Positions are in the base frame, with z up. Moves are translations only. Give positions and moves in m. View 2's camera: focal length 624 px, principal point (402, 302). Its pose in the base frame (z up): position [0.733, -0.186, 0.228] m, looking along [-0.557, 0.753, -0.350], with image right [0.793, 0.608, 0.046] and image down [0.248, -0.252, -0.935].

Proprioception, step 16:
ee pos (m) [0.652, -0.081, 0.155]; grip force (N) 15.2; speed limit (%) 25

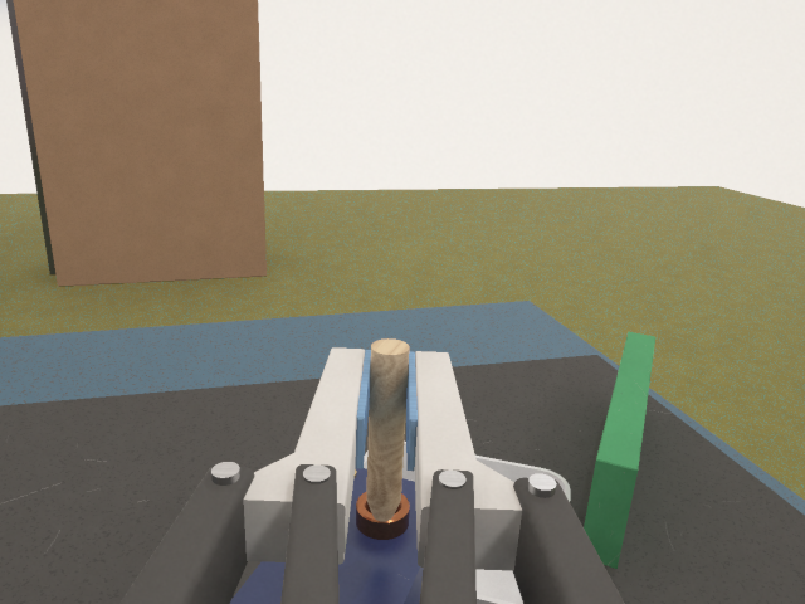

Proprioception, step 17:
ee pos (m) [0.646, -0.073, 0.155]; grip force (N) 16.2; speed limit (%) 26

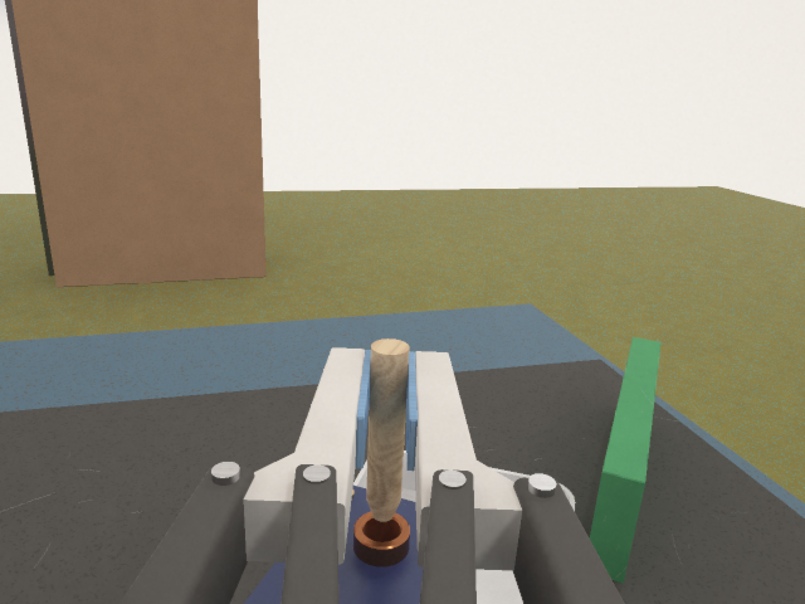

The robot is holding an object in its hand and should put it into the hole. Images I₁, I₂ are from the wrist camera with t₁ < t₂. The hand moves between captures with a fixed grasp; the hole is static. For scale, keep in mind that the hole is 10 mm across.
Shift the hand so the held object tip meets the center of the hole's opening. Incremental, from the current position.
[0.000, 0.000, -0.004]

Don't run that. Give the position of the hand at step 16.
[0.652, -0.081, 0.155]
